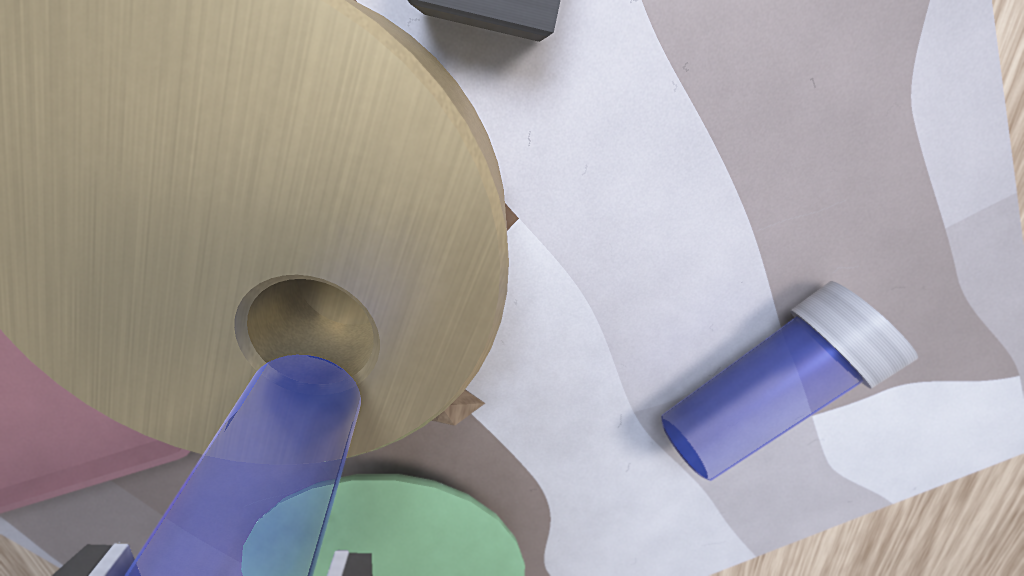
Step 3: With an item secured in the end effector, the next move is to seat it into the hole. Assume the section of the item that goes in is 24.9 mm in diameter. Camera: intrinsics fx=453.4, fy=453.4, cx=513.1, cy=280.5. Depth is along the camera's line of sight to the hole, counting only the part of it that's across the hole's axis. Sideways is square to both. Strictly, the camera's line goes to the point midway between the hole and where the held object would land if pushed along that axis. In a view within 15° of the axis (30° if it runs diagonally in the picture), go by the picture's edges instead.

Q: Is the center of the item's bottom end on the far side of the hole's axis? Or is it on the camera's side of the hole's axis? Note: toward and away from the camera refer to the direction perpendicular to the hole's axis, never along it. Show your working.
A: Tip at [307, 395], hole at [308, 338]
Gap along the axis ≈ 3.2 mm
Pushed straight in, it lands at [312, 387]
Its miss has a component of 41.9 px away from the camera
Scale that way ≈ 3.43 px/mm
Offset = 41.9 / 3.43 = 12.2 mm
Answer: Far side
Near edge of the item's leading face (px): [328, 362]
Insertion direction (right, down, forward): [-0.03, -0.43, 0.90]
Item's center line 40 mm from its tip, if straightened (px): [211, 563]
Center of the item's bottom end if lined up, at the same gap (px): [303, 346]
